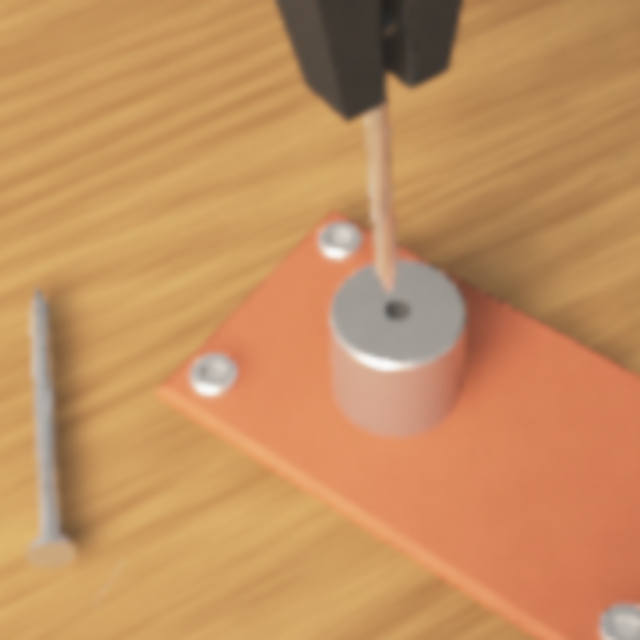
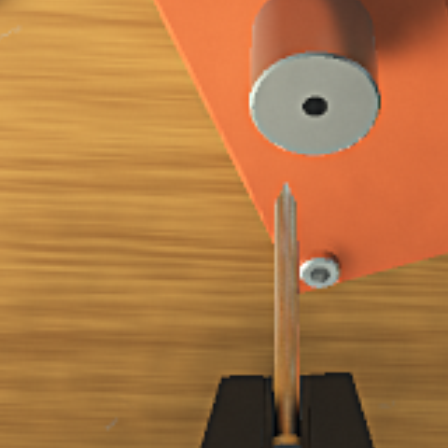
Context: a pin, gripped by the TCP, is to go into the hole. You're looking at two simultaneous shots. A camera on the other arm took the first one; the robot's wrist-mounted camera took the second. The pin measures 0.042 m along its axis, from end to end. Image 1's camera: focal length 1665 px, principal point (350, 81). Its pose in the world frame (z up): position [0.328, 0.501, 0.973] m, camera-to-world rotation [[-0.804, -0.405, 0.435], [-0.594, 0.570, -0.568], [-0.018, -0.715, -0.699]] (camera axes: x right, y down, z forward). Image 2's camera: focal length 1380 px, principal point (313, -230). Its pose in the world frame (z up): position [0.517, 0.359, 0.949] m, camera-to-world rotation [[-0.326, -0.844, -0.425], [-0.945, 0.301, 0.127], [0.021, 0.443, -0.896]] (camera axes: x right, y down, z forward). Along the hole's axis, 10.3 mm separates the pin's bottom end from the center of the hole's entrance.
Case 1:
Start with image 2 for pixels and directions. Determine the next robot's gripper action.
Tilt the pin's back end 4° away from the camera, pivoting on its tip. Move the pin 4.0 mm right and 3.5 mm toward the camera. Then push it straight in.
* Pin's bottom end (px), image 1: (388, 291)
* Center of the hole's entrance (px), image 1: (397, 310)
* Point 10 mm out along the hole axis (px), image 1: (397, 259)
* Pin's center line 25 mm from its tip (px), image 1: (378, 137)
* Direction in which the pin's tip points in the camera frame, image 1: [0.06, 0.76, 0.65]
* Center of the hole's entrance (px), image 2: (315, 106)
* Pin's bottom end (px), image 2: (285, 183)
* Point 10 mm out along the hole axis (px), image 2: (317, 159)
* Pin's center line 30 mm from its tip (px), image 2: (286, 369)
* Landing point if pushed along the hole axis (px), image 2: (285, 128)
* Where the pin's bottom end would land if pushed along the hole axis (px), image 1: (388, 343)
